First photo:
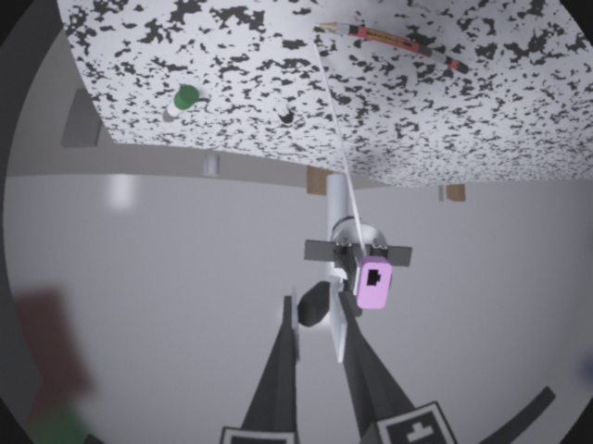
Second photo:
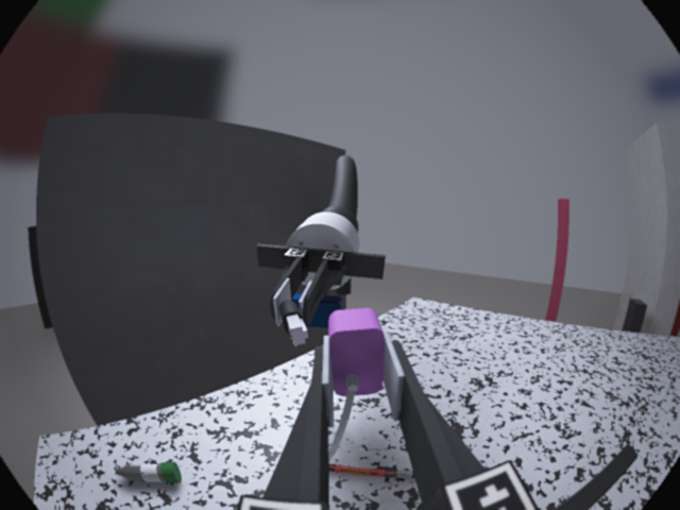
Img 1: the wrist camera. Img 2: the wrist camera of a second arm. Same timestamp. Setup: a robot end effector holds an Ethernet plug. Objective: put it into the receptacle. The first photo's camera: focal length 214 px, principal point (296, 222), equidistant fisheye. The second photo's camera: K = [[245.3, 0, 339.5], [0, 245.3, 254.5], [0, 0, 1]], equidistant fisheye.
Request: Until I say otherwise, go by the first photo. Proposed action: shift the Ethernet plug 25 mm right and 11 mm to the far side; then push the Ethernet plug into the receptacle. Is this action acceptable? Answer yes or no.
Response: No. Tilt the Ethernet plug's back end 17 degrees right and 6 degrees to the far side, pivoting on its tip. Then make that move, and slide it straight in.
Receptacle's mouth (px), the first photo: (372, 277)
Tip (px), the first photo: (334, 284)
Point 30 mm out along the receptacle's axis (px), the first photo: (381, 296)
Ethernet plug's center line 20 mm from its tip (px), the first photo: (321, 298)
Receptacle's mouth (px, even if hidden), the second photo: (349, 354)
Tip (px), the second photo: (298, 336)
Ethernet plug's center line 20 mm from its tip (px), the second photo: (292, 320)
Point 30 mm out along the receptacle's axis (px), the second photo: (345, 323)
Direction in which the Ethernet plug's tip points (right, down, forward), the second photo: [0.34, 0.22, -0.91]
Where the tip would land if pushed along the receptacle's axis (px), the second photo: (293, 360)
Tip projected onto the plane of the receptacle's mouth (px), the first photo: (334, 272)

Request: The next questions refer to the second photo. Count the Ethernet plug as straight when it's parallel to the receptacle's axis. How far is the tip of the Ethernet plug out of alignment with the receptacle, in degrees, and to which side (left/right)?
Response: 18 degrees, right
